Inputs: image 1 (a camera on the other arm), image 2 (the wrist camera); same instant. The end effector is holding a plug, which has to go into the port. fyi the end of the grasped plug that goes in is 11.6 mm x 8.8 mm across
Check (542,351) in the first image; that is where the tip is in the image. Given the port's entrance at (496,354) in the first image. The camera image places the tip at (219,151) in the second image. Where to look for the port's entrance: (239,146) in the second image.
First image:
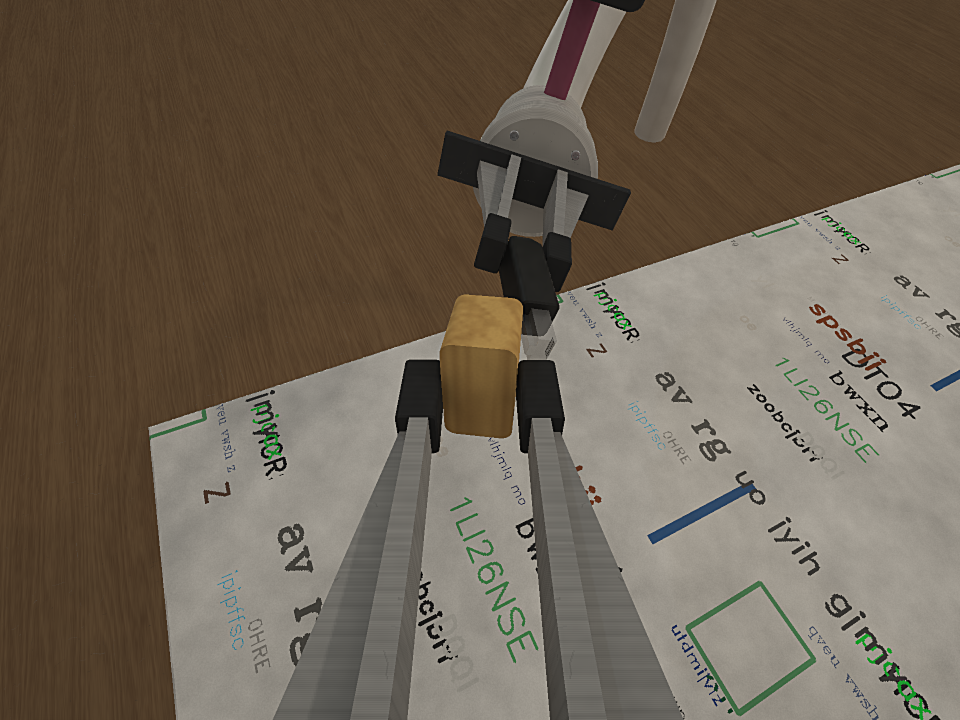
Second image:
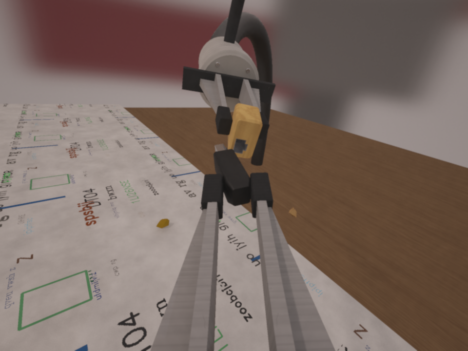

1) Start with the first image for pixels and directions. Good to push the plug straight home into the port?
Not yet. Tilt the plug's rear end 13 degrees to the right and 10 degrees away from the viewer, pivoting on its tip. Twist it 14 degrees clockwise, as seen from its rear end. Shift the plug 15.1 mm to the left and 2.4 mm toward the viewer. Then push it straight in.
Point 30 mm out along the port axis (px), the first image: (504,304)
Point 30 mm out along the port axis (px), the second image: (240,170)
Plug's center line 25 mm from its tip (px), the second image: (227,167)
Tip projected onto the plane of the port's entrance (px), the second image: (219,145)
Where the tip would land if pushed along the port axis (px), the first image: (541,365)
